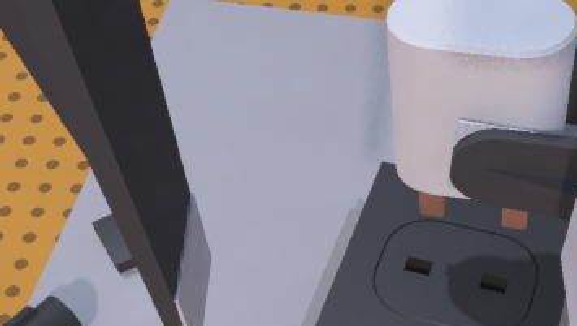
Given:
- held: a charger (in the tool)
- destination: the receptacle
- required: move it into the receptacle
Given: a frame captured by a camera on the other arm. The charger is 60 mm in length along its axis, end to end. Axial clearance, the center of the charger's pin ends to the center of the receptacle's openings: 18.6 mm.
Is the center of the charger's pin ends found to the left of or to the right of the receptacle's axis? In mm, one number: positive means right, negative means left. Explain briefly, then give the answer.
Tip at [473, 217], receptacle at [456, 274]
Gap along the axis ≈ 18.6 mm
Pushed straight in, it lands at [467, 261]
Its miss has a component of 9.6 px right
Scale that way ≈ 3.53 px/mm
Offset = 9.6 / 3.53 = 2.7 mm
Answer: 2.7

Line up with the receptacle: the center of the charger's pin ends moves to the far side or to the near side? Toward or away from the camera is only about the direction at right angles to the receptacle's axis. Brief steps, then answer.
Tip at [473, 217], receptacle at [456, 274]
Gap along the axis ≈ 18.6 mm
Pushed straight in, it lands at [467, 261]
Its miss has a component of 14.6 px to the far side
Scale that way ≈ 2.79 px/mm
Offset = 14.6 / 2.79 = 5.2 mm
Answer: near side

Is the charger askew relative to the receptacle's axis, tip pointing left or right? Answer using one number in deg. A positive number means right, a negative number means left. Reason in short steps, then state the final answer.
Tip at [473, 217]
50 mm back along its center line: [479, 55]
If it were straight, that would be at [494, 63]
The difference has a component of 15.9 px left
At about 4.62 px/mm, that's 15.9 / 4.62 = 3.4 mm
Its top leans asin(3.4 / 50) = 4° that way, so its tip points right
Answer: 4

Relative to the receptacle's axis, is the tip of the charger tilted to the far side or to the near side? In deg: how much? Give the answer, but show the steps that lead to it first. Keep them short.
Tip at [473, 217]
50 mm back along its center line: [479, 55]
If it were straight, that would be at [494, 63]
The difference has a component of 6.9 px to the far side
At about 3.1 px/mm, that's 6.9 / 3.1 = 2.2 mm
Its top leans asin(2.2 / 50) = 3° that way, so its tip points to the near side
Answer: near side, 3°

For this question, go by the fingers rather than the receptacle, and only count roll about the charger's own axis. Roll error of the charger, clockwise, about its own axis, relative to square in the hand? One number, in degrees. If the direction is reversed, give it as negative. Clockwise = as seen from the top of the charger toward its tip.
6

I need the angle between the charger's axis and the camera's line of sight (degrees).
44°

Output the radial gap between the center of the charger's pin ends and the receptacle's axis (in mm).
5.9 mm
